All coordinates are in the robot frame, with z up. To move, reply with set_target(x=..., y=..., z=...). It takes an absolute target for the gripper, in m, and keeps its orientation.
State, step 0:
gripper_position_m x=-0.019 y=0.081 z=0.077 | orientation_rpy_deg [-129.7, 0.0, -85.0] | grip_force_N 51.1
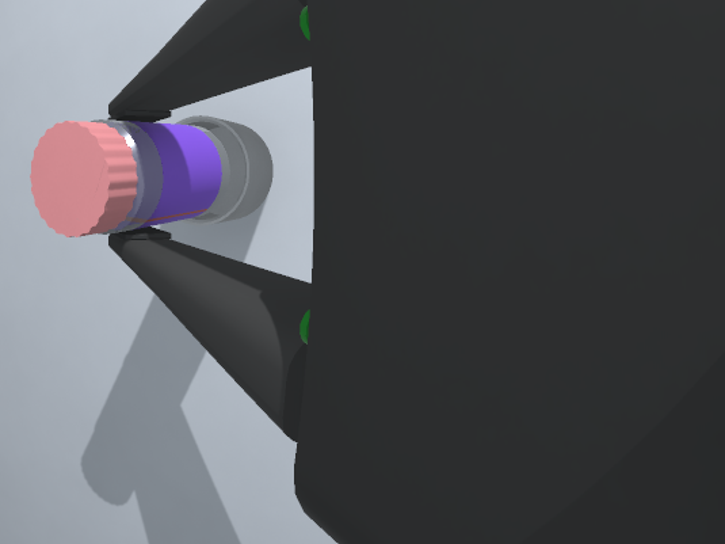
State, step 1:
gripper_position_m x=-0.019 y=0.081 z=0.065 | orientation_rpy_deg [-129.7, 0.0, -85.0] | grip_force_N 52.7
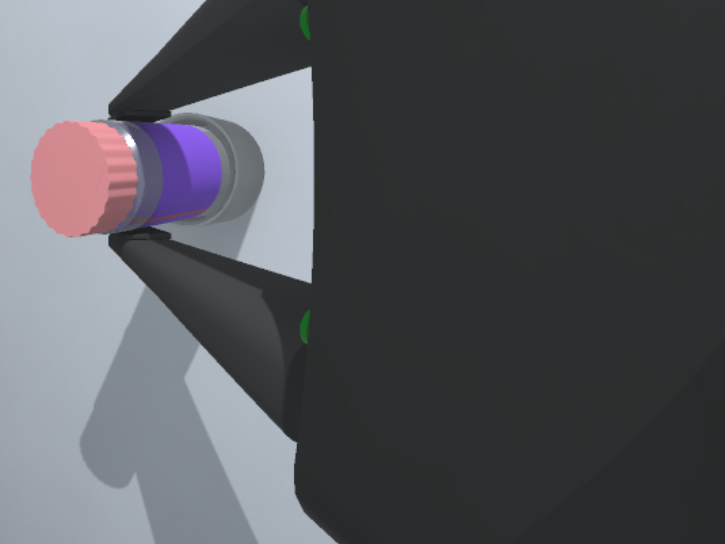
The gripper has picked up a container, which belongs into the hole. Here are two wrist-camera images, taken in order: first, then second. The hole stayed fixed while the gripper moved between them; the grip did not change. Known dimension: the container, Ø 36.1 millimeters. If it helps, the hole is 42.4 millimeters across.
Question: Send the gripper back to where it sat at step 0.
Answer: set_target(x=-0.019, y=0.081, z=0.077)

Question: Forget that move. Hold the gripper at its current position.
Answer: set_target(x=-0.019, y=0.081, z=0.065)
